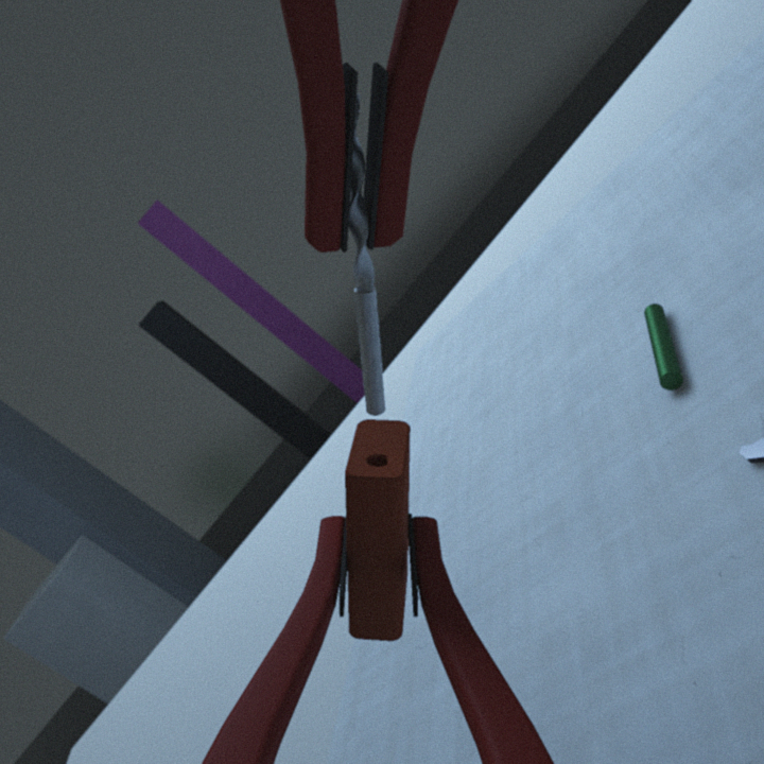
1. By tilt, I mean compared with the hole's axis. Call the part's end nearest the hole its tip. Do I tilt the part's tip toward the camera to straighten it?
Yes.
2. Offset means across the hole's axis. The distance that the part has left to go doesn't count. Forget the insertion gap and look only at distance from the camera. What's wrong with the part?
Too far from the camera.
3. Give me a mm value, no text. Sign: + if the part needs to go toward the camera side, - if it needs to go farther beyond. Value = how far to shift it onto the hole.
1
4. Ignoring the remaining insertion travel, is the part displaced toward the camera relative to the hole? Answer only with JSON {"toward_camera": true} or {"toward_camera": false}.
{"toward_camera": false}
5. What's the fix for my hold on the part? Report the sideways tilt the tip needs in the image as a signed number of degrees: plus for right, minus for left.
-4°
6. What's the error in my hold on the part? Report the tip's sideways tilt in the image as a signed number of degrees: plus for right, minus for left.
4°
